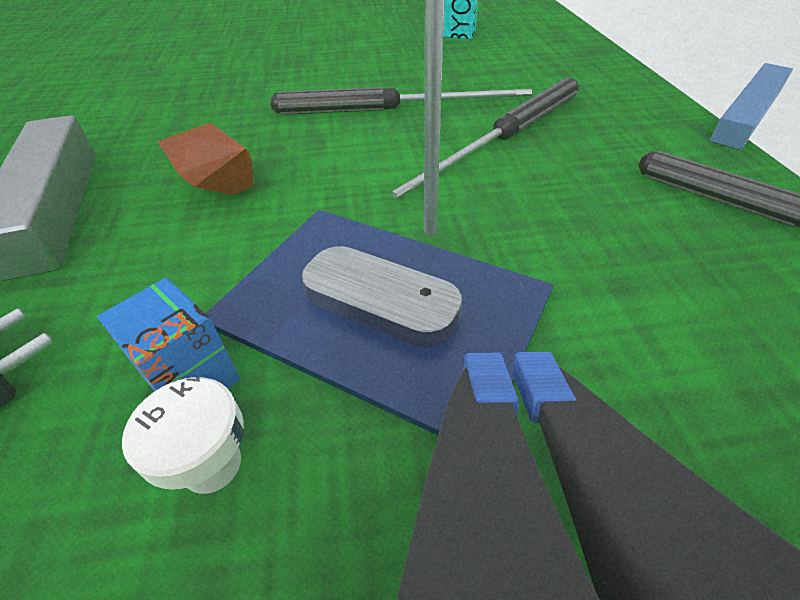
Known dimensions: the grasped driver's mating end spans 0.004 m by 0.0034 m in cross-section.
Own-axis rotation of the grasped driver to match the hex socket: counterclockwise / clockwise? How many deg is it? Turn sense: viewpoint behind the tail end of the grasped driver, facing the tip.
Can't tell exactly from this view: somewhere between 32 degrees clockwise and 3 degrees clockwise. I'd look again from closer, or from another side.
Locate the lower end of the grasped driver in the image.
[430, 232]
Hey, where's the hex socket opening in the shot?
[425, 292]
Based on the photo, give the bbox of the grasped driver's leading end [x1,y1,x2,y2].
[424, 228, 436, 236]
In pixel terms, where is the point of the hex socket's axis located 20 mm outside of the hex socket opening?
[426, 247]
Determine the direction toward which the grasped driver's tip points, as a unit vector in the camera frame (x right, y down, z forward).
[0.03, 0.69, 0.73]
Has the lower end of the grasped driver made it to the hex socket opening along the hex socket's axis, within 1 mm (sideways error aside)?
no
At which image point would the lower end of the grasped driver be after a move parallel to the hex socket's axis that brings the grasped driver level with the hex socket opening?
[429, 293]
